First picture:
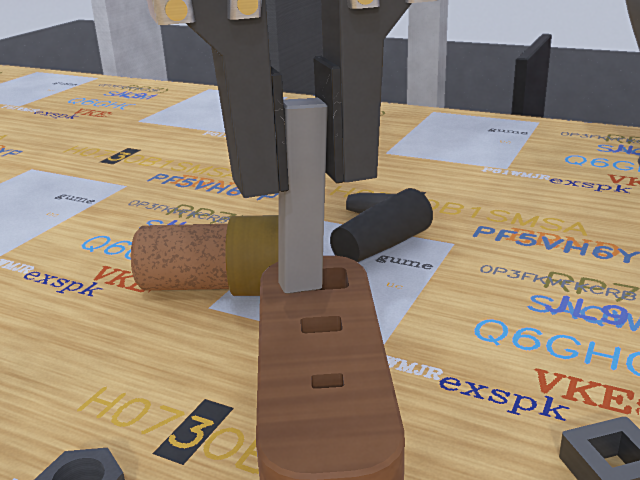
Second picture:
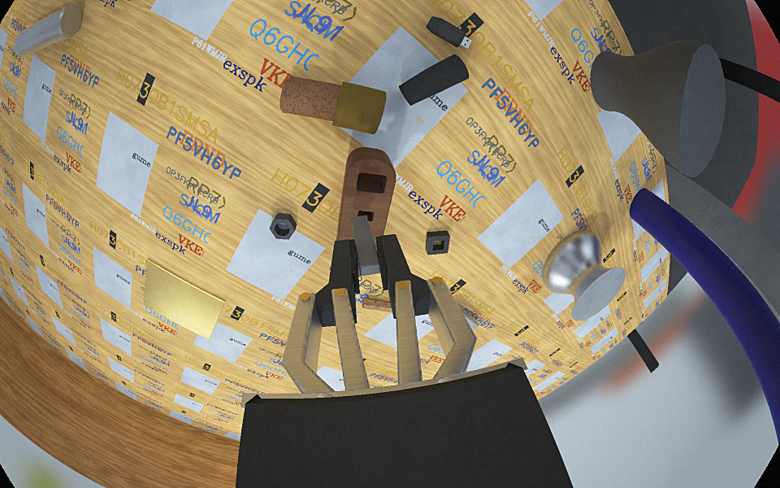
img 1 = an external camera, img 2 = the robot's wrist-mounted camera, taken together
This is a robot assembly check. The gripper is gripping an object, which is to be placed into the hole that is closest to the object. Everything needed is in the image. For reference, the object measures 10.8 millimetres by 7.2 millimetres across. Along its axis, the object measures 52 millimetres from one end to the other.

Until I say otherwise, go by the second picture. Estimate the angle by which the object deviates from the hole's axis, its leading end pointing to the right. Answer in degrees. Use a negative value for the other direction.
-3.9
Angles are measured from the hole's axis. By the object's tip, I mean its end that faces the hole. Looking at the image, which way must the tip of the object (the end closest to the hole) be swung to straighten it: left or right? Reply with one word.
right
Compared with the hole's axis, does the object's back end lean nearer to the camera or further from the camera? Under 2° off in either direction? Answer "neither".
neither
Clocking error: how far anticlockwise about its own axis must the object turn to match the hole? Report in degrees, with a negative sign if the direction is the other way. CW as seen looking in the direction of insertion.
-14.2
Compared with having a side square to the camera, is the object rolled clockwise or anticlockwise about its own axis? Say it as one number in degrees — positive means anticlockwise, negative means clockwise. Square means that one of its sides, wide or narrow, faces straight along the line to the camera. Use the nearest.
-4.5
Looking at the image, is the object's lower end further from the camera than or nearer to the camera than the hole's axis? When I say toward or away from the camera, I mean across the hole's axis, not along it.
Nearer
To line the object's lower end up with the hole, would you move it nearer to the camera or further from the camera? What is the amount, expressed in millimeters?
3.5 mm further
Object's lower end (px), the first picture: (300, 286)
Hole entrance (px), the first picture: (321, 324)
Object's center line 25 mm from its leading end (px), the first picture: (301, 202)
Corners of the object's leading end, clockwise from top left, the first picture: (280, 283), (313, 279), (320, 289), (286, 294)
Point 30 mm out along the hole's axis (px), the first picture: (316, 227)
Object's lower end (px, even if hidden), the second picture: (359, 220)
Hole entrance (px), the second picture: (365, 216)
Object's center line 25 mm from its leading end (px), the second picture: (363, 241)
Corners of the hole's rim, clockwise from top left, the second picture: (358, 210), (374, 212), (372, 221), (356, 220)
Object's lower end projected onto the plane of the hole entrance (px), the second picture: (358, 212)
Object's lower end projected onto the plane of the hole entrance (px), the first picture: (302, 320)
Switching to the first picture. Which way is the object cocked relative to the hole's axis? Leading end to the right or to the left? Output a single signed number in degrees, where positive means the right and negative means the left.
-3.7
